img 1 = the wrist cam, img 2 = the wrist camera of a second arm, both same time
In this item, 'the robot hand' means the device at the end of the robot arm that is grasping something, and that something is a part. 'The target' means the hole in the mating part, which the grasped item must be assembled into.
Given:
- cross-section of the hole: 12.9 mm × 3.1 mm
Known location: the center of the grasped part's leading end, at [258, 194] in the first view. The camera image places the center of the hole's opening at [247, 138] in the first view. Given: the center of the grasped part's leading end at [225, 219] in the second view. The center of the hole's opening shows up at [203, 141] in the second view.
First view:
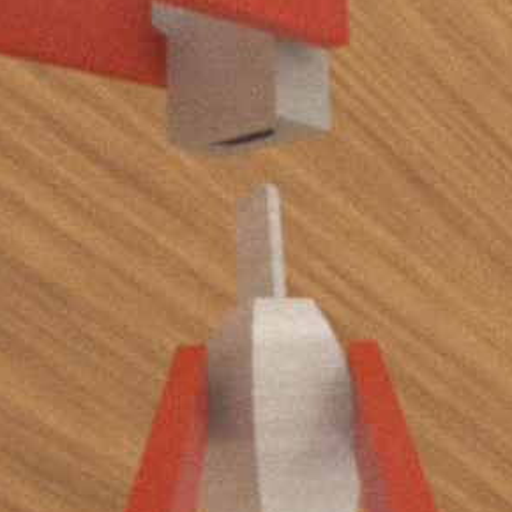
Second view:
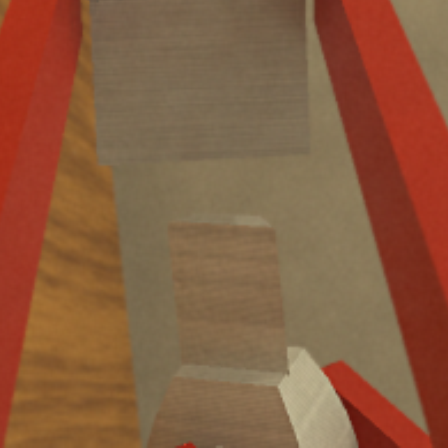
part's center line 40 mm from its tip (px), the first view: [278, 495]
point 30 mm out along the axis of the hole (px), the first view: [250, 355]
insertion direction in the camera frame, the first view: [-0.03, -0.98, 0.19]
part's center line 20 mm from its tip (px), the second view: [243, 404]
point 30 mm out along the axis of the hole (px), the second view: [215, 424]
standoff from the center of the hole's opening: 0.0082 m
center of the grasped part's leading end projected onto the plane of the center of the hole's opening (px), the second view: [221, 140]
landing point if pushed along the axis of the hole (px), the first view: [257, 136]
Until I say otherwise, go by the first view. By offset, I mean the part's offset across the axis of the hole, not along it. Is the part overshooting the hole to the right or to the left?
right
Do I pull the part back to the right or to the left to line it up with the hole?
left
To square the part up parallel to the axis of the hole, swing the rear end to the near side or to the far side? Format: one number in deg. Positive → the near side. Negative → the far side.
-2
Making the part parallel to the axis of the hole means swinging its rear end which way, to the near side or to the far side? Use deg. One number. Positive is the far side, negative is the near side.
+2
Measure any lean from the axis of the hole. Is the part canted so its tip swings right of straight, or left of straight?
Left
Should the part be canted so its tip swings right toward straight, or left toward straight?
Right
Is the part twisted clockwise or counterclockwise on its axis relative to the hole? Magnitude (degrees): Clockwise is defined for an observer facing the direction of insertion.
counterclockwise, 23°
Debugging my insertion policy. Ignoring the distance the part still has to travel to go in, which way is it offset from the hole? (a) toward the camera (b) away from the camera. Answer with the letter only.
a
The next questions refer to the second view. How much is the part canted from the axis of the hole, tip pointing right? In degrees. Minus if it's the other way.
-3
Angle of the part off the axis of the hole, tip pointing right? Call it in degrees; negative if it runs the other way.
-3
